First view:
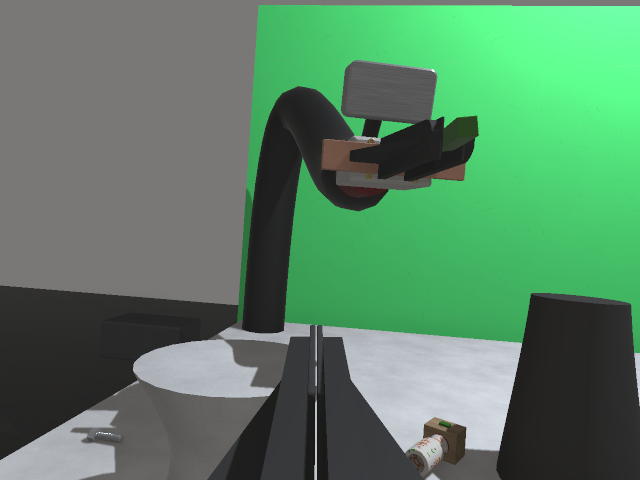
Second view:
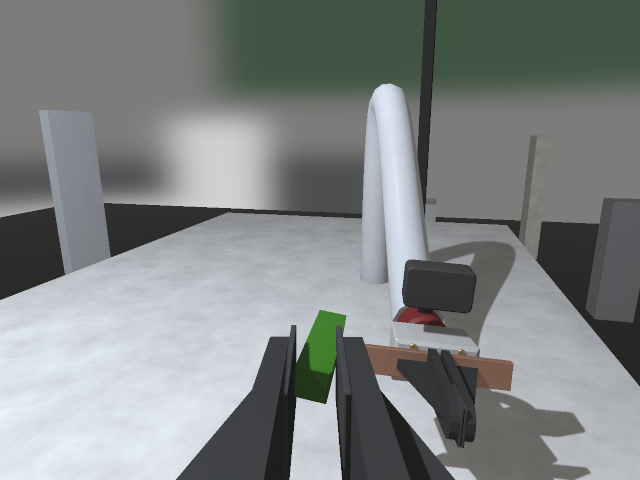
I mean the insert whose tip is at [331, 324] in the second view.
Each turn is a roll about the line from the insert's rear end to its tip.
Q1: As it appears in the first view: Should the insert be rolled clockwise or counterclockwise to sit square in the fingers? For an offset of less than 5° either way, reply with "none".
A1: Clockwise
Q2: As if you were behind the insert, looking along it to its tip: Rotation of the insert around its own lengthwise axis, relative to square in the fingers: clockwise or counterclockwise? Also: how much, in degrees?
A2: Clockwise, 9°
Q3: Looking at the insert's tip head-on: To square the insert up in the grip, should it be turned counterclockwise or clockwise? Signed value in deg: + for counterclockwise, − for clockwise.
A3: -9
